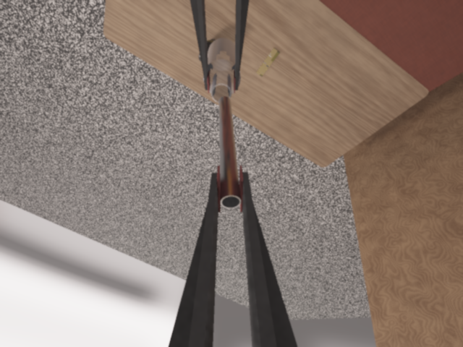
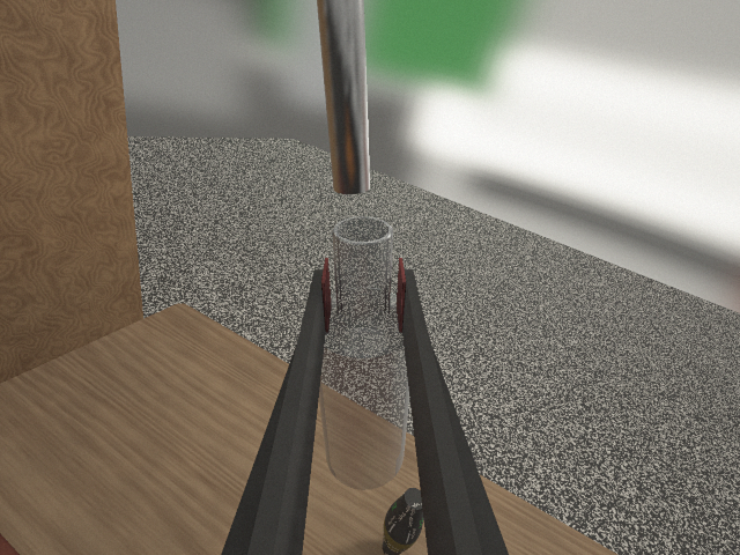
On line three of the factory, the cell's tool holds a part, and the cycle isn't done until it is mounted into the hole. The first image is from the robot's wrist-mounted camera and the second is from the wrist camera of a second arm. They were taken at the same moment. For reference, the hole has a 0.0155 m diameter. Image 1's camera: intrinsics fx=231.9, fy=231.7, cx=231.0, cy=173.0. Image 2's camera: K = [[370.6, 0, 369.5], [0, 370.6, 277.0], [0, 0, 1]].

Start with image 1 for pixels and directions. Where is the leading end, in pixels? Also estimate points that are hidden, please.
[224, 102]
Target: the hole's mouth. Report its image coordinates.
[221, 93]
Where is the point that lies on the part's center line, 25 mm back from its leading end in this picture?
[225, 117]
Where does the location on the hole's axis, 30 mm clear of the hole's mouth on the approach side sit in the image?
[220, 109]
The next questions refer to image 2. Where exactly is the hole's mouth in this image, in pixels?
[362, 229]
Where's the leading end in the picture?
[351, 187]
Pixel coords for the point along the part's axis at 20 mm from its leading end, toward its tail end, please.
[347, 111]
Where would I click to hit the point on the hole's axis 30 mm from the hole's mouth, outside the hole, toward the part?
[361, 121]
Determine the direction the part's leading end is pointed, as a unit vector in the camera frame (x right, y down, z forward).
[0.03, 0.84, 0.55]
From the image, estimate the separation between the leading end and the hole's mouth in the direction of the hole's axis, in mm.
12
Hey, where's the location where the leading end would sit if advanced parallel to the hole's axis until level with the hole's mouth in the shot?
[352, 226]
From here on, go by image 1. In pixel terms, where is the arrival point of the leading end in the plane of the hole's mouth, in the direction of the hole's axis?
[224, 96]
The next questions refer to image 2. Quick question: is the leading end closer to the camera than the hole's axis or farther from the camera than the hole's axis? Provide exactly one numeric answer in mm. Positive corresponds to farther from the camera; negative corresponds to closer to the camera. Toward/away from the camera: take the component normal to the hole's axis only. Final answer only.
2
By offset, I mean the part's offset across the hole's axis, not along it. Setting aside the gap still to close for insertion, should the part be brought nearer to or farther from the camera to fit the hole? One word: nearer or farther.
nearer
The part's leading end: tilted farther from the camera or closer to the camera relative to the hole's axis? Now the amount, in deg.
1° closer
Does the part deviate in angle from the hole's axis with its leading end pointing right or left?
right
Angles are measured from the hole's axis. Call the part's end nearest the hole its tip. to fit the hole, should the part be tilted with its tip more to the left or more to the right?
left
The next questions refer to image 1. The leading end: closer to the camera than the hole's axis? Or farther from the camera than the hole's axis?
farther
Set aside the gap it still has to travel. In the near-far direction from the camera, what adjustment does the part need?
Move it nearer the camera.
